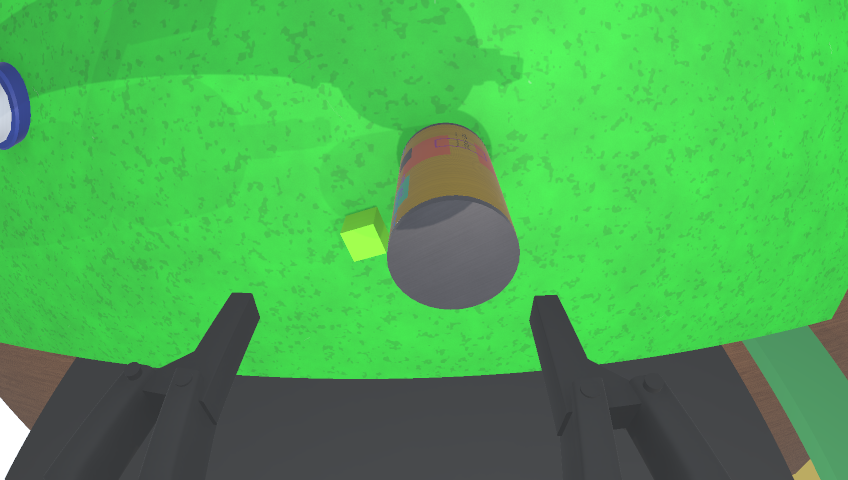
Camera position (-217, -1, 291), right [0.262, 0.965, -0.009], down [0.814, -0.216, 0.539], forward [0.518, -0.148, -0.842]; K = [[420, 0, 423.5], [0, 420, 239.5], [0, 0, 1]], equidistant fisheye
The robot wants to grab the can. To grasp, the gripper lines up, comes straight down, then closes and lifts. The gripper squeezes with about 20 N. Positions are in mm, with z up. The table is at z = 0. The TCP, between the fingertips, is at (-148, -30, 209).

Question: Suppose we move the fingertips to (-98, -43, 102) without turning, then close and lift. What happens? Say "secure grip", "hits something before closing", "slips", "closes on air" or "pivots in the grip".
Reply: hits something before closing

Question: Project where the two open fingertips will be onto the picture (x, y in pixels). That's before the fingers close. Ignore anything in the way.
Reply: (342, 249) and (479, 249)
